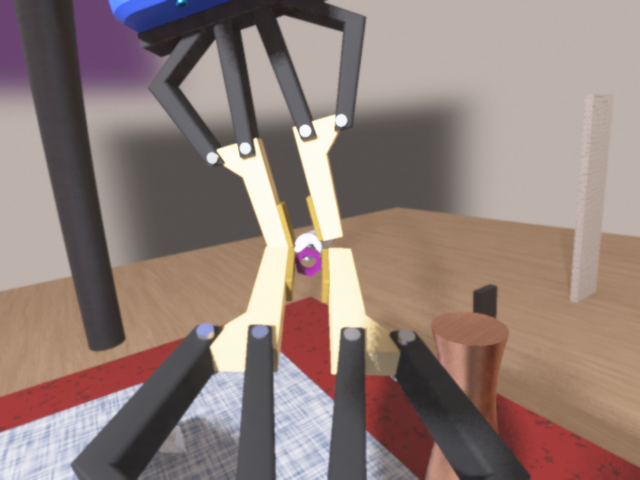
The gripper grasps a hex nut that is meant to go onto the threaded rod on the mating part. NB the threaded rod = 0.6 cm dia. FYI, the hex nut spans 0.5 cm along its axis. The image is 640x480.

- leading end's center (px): (308, 259)
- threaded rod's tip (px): (300, 252)
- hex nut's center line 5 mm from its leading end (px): (308, 263)
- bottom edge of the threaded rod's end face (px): (300, 259)
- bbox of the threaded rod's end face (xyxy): [293, 245, 308, 259]
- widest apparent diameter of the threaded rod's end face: 14 px
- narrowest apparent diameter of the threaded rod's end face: 14 px
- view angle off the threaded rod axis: 11°
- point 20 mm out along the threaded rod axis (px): (291, 258)
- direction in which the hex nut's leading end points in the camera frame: [0.00, -0.25, 0.97]

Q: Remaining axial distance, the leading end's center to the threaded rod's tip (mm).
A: Hard to tell from nearly end-on: roughly 0 to 10 mm. A look from the side would settle it.
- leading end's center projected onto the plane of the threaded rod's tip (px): (309, 258)
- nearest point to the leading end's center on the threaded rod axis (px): (299, 252)
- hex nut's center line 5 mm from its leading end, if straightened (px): (306, 261)

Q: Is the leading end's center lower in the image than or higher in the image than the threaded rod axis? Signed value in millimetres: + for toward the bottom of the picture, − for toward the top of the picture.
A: 2.6

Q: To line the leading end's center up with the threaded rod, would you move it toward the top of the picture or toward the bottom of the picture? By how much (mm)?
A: up, 2.6 mm

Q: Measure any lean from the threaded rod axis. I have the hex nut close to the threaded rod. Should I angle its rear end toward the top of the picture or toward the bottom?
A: Top

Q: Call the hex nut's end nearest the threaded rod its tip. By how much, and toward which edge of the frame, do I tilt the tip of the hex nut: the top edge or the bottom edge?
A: 10° toward the bottom edge
